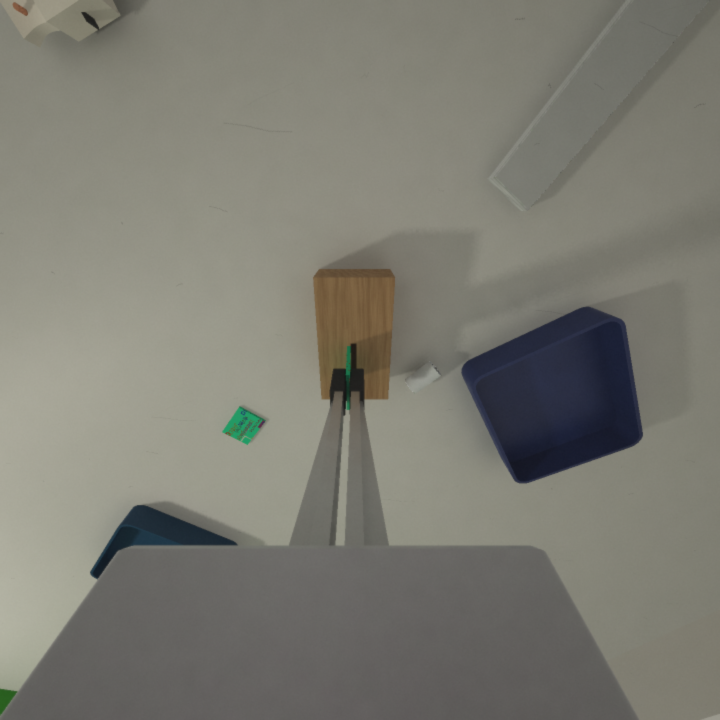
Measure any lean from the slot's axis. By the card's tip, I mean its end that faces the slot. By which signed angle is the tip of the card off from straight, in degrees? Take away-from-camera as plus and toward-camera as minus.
-4°
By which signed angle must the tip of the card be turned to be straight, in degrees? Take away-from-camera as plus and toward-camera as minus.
+4°
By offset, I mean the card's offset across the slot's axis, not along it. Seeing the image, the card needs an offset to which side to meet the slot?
The right
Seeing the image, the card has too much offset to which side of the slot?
The left
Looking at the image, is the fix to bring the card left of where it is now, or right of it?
The fix is to bring it right.
